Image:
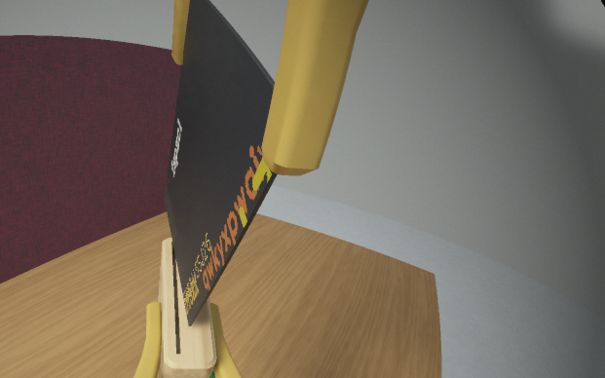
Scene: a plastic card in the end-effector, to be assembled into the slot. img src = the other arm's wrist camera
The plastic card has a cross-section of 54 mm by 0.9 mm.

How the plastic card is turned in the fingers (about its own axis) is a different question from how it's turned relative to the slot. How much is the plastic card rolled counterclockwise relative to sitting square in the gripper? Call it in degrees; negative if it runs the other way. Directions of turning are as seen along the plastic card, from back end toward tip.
+1.8
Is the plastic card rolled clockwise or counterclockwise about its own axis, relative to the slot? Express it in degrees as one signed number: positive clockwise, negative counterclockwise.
-9.3
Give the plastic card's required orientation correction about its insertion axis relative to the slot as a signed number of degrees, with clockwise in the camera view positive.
9.3°
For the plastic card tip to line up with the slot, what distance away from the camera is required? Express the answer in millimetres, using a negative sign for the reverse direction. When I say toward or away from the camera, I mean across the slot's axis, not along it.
-8.0
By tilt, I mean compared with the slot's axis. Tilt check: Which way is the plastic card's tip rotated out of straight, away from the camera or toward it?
The tip is rotated 17.9° away from the camera.
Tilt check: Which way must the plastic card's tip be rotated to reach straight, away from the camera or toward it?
The tip must be rotated 17.9° toward the camera.
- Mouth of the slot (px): (175, 289)
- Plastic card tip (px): (176, 256)
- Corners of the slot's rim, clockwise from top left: (171, 242), (174, 242), (180, 351), (176, 351)
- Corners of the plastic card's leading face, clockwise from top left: (164, 201), (166, 201), (190, 322), (187, 322)
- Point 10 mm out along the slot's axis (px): (178, 271)
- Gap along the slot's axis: 9.6 mm
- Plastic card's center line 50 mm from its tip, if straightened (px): (189, 128)
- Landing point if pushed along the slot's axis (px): (174, 274)
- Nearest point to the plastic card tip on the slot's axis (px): (177, 272)
